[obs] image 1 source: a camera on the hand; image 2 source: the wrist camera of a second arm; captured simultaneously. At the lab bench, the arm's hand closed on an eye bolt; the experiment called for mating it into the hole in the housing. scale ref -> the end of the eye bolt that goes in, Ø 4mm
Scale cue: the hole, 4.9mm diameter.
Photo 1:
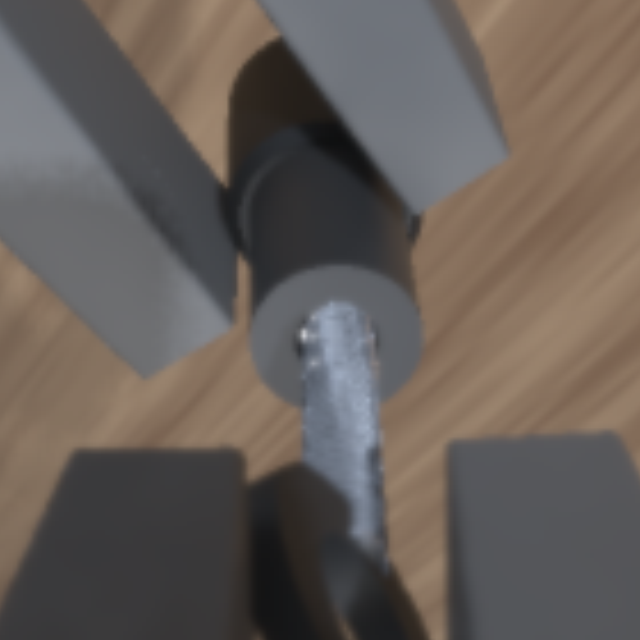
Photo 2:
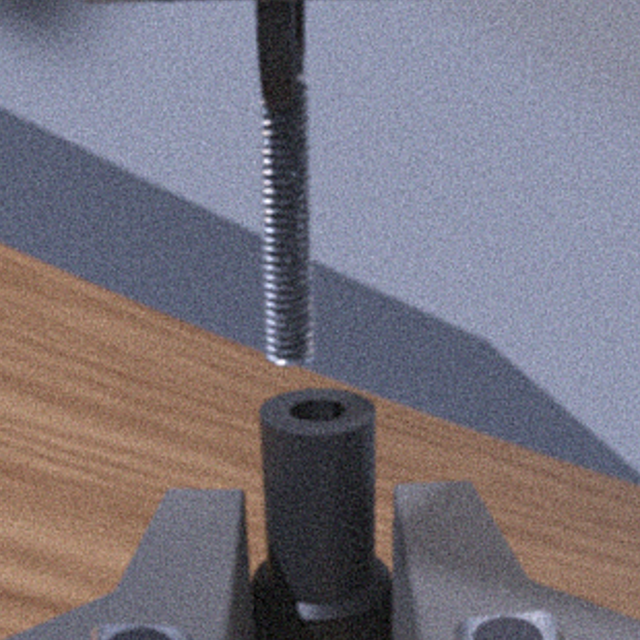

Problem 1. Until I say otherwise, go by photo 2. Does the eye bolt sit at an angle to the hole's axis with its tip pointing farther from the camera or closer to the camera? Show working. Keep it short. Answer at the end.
Tip at (289, 357)
20 mm back along its center line: (284, 112)
If it were straight, that would be at (281, 111)
The difference has a component of 0.8 px closer to the camera
At about 1.23 px/mm, that's 0.8 / 1.23 = 0.7 mm
Its back end leans asin(0.7 / 20) = 2° that way, so its tip points farther from the camera
So: Farther
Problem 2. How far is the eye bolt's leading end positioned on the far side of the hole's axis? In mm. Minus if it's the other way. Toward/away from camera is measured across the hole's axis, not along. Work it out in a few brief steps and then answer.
Photo 2: tip at (289, 357), hole at (317, 410)
Photo 1: tip at (338, 332), hole at (336, 341)
Let g be the gap along the axis, d the offset away from photo 2's camera, and s the offset to the right in photo 2
s ≈ -2.2 mm
In photo 2 it looks 4.4 mm out along the axis: 0.91 g + 0.41 d + 0.01 s = 4.4
In photo 1 it looks -0.5 mm out along the axis: 0.49 g + 0.75 d + 0.44 s = -0.5
Solving: g = 6.5 mm, d = -3.6 mm
So: -3.6
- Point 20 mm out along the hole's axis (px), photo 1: (353, 534)
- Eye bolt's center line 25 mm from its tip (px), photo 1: (345, 592)
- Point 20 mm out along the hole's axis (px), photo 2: (311, 184)
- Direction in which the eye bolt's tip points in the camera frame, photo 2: [0.01, 0.99, 0.16]
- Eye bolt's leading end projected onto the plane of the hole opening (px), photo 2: (291, 427)
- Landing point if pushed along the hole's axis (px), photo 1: (333, 280)
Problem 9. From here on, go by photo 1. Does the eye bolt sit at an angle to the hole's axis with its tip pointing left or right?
Right
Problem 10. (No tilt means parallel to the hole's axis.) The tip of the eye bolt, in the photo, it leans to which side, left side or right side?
right
